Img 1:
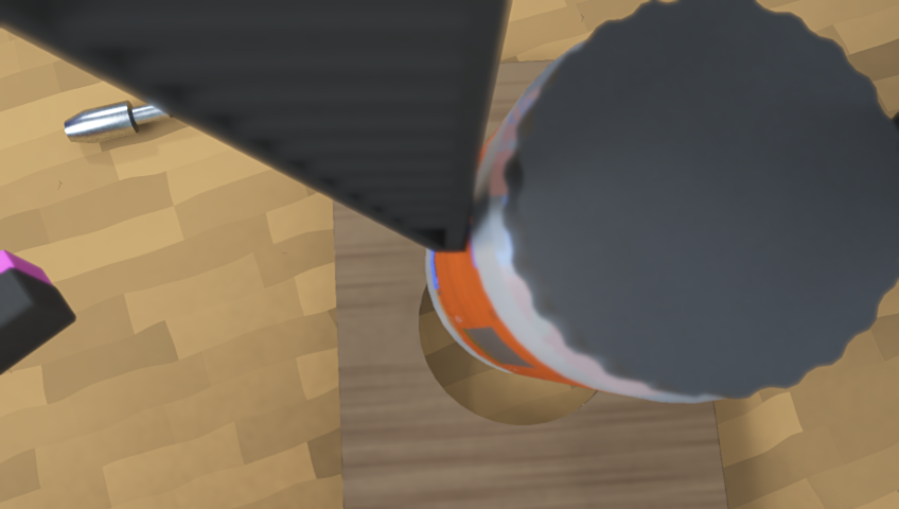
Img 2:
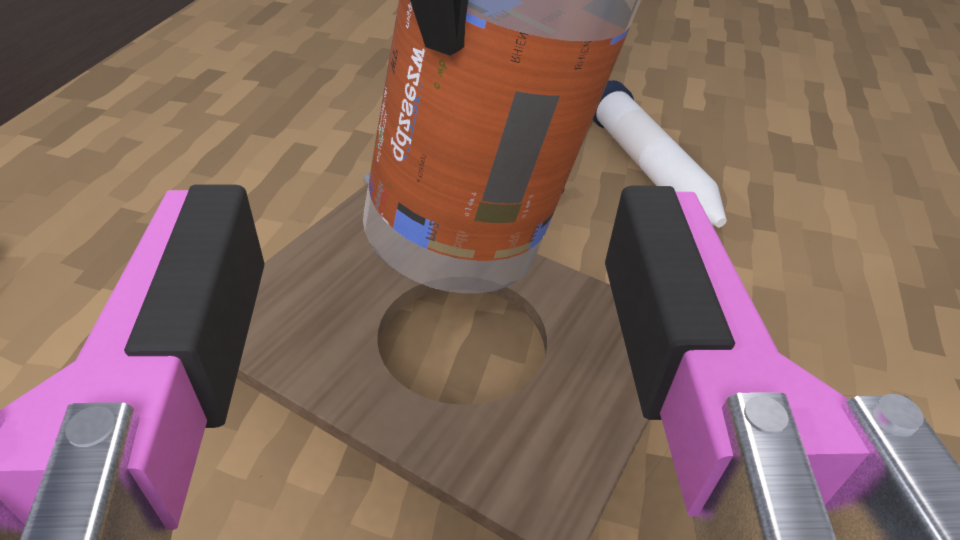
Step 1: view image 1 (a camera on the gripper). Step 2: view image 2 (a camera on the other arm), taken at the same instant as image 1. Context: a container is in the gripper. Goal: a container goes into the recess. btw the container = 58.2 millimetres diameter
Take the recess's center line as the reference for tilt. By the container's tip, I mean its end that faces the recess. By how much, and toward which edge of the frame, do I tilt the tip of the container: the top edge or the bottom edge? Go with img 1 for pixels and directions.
9° toward the bottom edge

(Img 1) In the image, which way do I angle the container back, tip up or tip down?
Tip down

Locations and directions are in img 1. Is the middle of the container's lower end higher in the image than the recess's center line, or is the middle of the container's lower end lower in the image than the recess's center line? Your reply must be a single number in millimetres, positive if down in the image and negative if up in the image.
-6.6

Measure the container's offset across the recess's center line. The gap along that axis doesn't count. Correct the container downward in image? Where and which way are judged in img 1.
Yes
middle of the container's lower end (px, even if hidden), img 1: [534, 264]
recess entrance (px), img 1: [520, 322]
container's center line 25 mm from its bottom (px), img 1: [557, 256]
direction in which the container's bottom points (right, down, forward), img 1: [-0.11, 0.09, 0.99]
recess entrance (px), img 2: [462, 334]
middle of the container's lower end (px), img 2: [450, 233]
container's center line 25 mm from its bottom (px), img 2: [467, 173]
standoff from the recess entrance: 46.2 mm
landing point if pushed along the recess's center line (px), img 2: [447, 327]
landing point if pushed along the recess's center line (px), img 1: [518, 301]

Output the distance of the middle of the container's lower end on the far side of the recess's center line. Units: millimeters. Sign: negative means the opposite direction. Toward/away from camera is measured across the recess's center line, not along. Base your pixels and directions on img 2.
3.4

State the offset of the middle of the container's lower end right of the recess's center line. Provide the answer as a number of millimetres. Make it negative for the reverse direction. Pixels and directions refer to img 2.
-5.7

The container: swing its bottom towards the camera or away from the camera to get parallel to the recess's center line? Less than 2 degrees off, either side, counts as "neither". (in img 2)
neither
